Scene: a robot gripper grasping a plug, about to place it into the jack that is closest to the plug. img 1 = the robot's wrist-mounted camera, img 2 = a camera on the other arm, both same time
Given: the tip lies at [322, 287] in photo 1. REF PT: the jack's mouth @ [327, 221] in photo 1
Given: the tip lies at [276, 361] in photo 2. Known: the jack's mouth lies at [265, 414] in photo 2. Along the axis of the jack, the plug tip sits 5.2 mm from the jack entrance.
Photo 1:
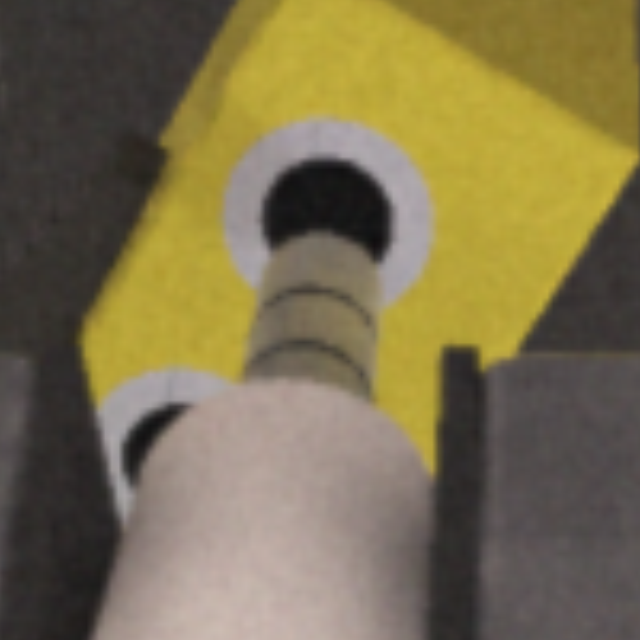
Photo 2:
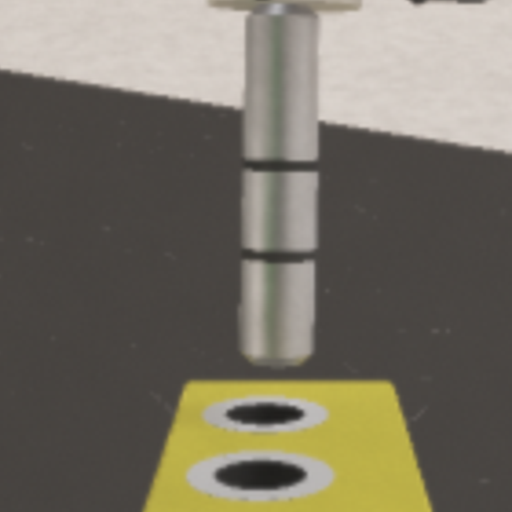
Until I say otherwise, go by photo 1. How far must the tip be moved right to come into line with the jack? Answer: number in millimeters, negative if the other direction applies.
-1
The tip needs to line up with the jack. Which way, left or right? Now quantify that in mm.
Left, 1 mm
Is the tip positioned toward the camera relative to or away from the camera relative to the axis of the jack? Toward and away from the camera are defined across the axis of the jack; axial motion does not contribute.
Away
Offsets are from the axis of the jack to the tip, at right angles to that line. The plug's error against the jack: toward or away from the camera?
Away
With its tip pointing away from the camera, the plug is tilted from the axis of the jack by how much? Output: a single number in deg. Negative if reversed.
+2
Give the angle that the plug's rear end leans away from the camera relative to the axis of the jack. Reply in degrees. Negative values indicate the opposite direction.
-2
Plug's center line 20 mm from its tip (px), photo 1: [300, 433]
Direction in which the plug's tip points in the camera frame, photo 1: [-0.01, -0.46, 0.89]
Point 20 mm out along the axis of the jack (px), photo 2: [264, 189]
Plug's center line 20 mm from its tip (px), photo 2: [281, 128]
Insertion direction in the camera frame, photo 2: [0.00, 0.98, 0.21]
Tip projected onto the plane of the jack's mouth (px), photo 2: [276, 418]
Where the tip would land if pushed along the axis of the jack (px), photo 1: [331, 252]
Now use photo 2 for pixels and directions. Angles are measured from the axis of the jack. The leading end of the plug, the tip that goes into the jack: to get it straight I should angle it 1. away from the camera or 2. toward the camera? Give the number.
1
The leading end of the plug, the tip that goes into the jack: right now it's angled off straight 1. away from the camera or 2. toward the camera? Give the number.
2
